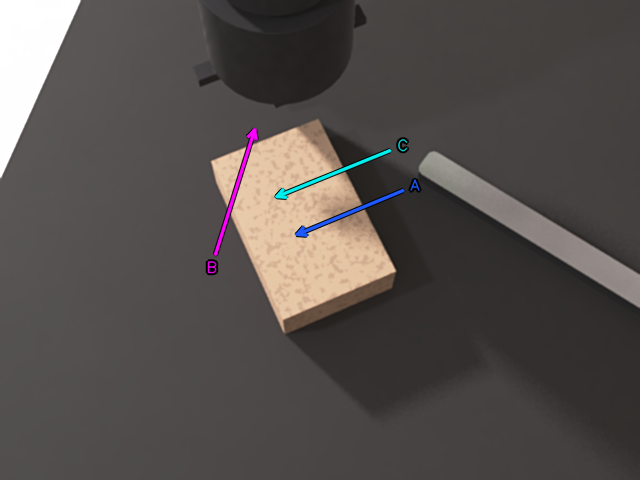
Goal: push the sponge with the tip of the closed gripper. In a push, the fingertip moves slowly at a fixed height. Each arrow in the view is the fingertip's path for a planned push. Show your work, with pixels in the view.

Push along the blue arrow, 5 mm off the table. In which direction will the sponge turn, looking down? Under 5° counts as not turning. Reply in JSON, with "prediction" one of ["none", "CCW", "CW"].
Center of mass: [301, 224]
Path: [402, 190] to [297, 234]
Looking along the push, its line passes 1 mm left of the center of mass.
That leaves almost no lever to turn it.
Answer: {"prediction": "none"}
